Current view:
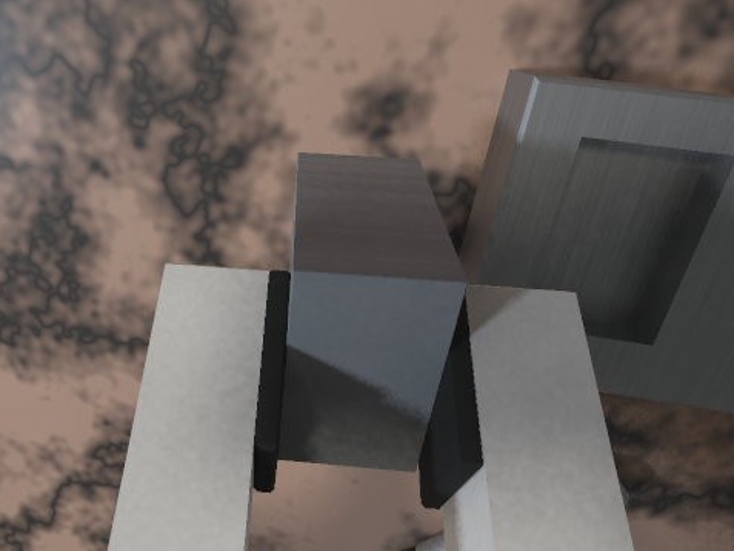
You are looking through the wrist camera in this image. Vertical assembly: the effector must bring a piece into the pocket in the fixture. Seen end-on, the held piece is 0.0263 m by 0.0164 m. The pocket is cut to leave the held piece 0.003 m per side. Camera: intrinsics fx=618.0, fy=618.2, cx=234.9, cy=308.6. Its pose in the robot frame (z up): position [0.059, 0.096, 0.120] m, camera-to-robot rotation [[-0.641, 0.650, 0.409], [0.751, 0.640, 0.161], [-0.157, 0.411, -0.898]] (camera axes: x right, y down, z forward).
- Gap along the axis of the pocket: 14.1 mm

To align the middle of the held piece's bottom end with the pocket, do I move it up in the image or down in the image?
Down

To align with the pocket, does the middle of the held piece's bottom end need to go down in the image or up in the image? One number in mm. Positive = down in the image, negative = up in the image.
+3.4
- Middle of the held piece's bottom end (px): (346, 240)
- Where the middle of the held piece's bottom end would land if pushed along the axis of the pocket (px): (345, 214)

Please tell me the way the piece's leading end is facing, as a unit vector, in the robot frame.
[-0.09, -0.15, -0.98]

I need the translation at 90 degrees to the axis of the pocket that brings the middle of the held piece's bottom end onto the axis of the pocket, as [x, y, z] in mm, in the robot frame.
[-25.9, 35.6, 0.0]
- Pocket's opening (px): (619, 247)

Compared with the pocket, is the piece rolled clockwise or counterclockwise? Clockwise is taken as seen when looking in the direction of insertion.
Counterclockwise

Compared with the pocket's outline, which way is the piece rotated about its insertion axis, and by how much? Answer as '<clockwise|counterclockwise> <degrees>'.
counterclockwise 3

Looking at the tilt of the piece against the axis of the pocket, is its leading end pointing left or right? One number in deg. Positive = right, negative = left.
-3

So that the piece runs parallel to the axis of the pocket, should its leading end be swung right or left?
Right
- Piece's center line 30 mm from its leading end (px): (359, 370)

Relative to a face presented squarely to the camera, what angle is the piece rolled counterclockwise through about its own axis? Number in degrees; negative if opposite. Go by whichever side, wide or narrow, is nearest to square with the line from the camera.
-12

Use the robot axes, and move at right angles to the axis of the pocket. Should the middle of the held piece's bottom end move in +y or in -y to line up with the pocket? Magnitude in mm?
+y, 35.6 mm

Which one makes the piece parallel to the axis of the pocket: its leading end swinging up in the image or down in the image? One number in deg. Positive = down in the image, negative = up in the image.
+10

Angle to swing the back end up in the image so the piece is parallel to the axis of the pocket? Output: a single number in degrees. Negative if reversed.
+10
